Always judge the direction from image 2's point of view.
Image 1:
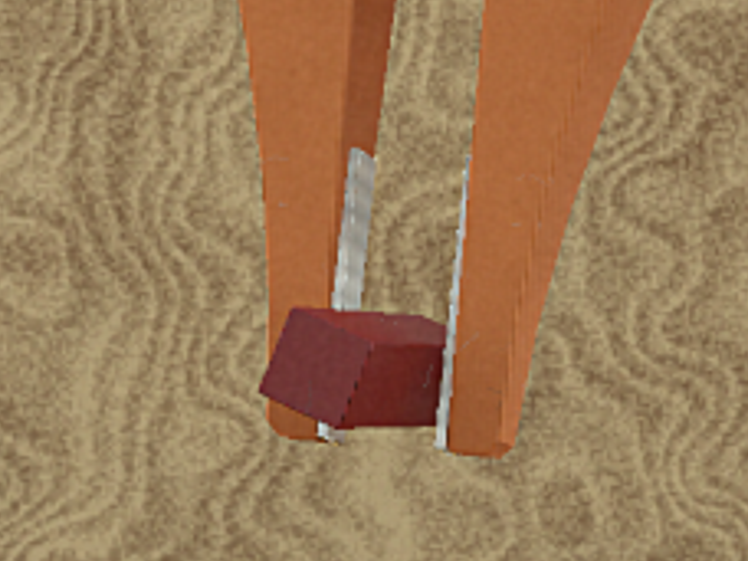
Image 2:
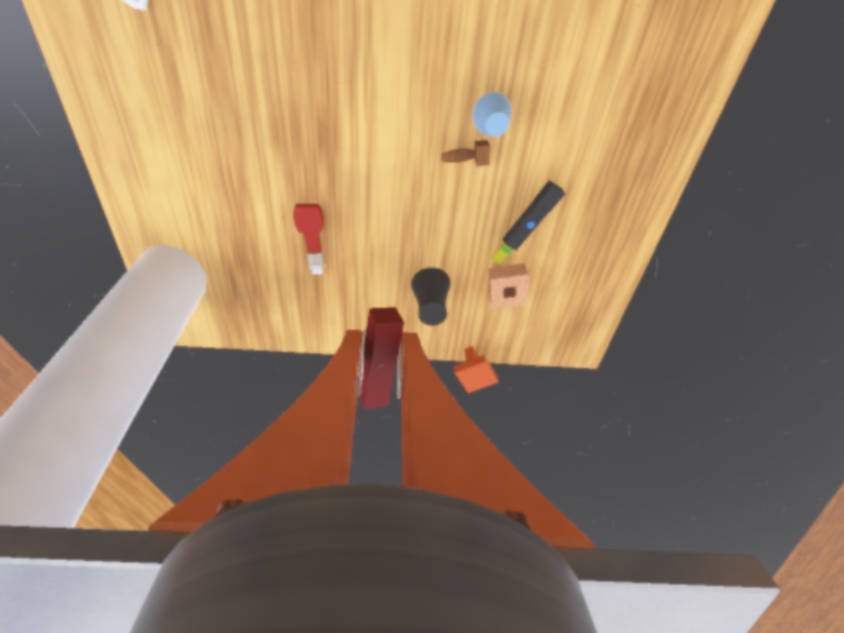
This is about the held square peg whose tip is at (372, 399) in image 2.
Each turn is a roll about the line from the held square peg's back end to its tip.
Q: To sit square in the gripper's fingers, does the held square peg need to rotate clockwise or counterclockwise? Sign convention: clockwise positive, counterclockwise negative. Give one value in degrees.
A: 18
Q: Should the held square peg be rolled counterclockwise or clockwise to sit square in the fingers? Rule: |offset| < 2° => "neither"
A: clockwise
